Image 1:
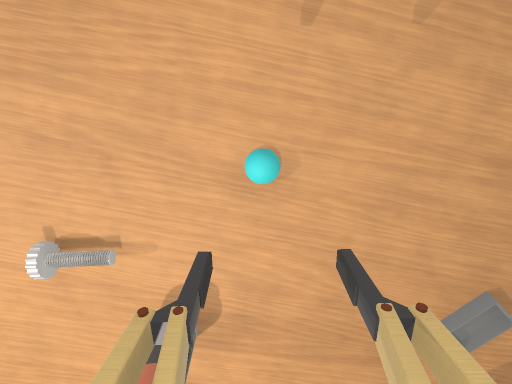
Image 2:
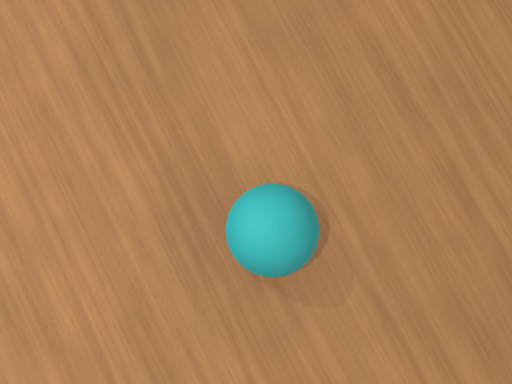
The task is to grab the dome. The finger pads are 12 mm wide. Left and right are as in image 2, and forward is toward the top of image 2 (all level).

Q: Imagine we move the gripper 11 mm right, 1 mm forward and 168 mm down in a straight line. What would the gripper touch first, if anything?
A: Nothing
